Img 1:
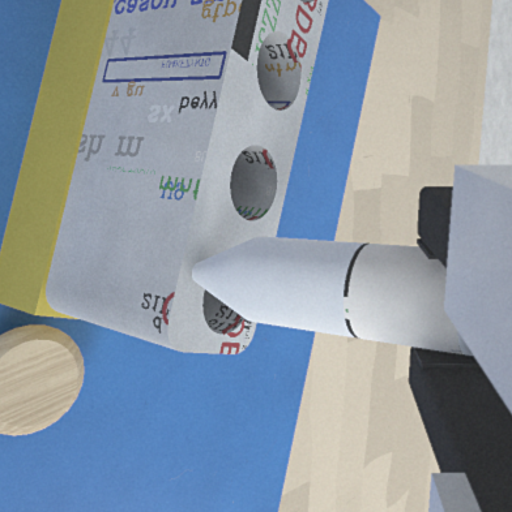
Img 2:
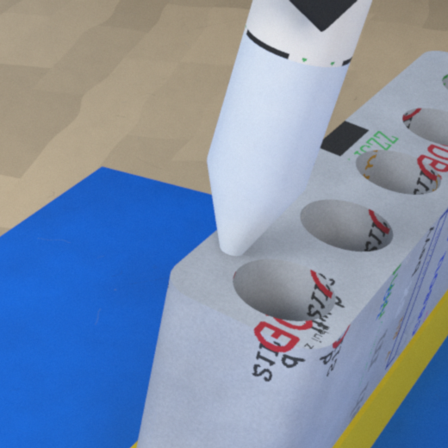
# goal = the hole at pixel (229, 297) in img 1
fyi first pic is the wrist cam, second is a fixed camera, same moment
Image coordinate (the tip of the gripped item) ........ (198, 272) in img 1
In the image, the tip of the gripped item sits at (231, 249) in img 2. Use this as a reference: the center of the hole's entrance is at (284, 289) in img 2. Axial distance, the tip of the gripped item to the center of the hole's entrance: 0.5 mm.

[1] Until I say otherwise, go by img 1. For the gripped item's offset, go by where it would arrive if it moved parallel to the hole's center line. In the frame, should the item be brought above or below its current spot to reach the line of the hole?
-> Below
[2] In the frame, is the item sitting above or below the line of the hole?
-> Above
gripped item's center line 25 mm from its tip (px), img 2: (257, 168)
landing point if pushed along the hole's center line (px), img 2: (231, 250)
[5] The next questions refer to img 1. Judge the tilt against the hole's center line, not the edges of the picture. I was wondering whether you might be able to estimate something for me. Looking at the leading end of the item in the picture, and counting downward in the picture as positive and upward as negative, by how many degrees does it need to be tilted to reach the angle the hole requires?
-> -5°
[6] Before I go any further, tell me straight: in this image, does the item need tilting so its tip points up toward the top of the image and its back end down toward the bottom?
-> Yes
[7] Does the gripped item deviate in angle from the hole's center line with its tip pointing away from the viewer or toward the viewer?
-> toward
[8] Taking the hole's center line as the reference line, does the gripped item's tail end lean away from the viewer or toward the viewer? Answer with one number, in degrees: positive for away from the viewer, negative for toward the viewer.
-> 3
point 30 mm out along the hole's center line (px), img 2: (311, 190)
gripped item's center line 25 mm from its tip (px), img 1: (261, 279)
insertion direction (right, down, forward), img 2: [-0.14, 0.78, 0.61]
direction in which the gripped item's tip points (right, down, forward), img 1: [-0.87, -0.09, 0.48]
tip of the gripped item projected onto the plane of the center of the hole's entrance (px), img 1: (197, 272)
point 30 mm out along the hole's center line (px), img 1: (298, 313)
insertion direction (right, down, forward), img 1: [-0.84, -0.16, 0.52]
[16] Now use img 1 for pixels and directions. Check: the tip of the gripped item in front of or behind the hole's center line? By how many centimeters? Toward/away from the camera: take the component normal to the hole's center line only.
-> 1.9 cm in front
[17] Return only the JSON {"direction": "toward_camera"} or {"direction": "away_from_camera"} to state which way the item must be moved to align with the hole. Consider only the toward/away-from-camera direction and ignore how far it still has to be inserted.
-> {"direction": "away_from_camera"}
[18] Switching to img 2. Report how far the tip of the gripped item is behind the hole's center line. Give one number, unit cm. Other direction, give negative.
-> 1.2
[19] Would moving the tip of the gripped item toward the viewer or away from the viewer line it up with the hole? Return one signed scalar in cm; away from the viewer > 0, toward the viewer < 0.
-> -1.2
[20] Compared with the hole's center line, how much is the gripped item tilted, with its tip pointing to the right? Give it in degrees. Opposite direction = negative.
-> -4
